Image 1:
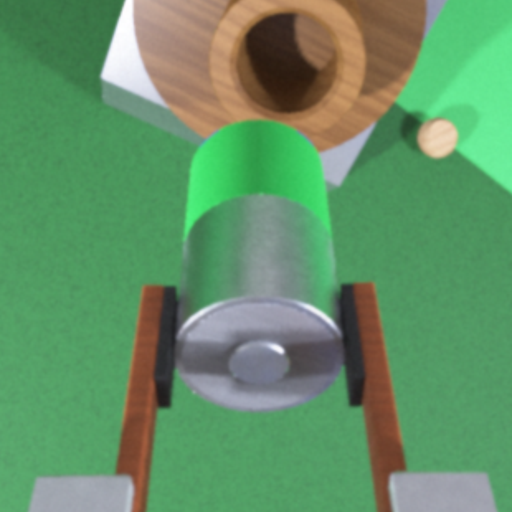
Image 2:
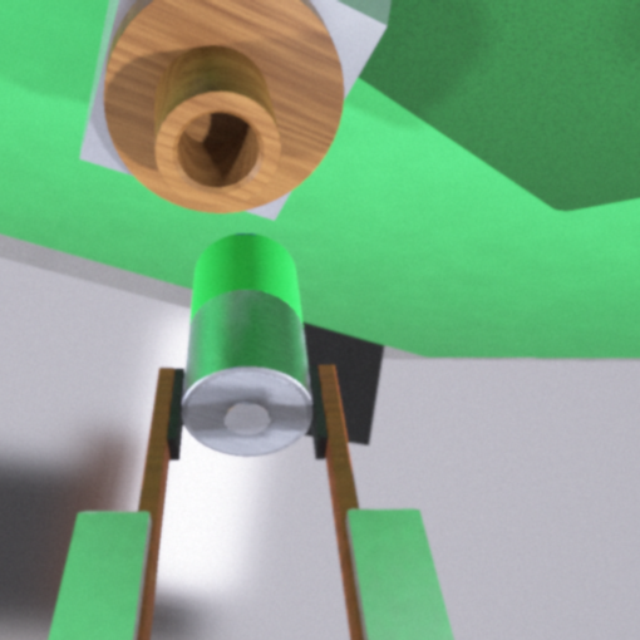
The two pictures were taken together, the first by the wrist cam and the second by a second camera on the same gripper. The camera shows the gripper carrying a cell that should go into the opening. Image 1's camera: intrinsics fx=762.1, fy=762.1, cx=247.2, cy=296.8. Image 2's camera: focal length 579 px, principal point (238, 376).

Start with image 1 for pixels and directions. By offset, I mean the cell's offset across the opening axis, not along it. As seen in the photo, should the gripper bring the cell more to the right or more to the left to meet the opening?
It should bring it more to the right.
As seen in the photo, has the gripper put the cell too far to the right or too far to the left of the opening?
It has put it too far to the left.
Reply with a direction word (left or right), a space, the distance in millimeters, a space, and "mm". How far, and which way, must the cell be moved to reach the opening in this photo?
right 2.7 mm
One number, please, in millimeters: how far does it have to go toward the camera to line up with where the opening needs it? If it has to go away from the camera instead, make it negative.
+3.9 mm
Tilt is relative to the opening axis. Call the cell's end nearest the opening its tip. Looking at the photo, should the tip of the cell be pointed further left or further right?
It should be pointed further right.
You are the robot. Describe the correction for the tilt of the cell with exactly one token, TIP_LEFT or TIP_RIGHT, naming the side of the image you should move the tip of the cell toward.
TIP_RIGHT
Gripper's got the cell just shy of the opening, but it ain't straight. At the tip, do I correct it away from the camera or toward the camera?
Away
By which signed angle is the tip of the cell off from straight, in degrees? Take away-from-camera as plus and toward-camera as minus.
-8°
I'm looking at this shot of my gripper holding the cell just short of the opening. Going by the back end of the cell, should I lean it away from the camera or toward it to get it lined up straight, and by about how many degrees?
Toward the camera, 8°
